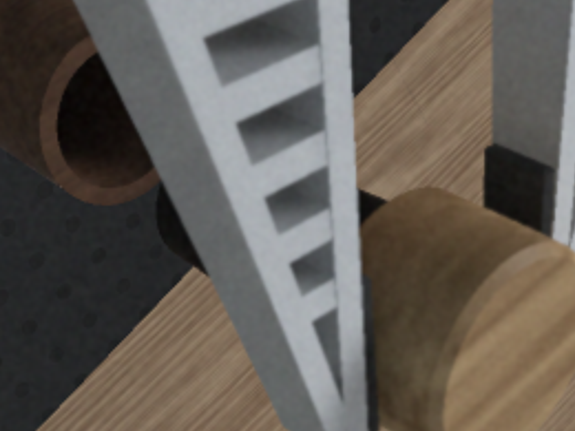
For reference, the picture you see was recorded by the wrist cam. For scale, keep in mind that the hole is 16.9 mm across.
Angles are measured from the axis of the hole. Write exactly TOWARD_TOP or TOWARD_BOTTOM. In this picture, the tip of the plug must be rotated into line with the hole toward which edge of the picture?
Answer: TOWARD_TOP
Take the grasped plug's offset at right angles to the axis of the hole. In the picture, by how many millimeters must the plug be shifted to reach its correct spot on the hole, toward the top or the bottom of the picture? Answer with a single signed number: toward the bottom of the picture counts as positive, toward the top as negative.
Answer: -2.7 mm
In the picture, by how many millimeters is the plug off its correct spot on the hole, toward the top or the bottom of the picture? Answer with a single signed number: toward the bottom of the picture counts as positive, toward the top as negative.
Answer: +2.7 mm
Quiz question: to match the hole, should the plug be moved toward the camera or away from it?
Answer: Toward it
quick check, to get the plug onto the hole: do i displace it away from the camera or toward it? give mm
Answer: toward the camera, 3.0 mm
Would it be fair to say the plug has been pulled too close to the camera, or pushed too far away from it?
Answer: pushed
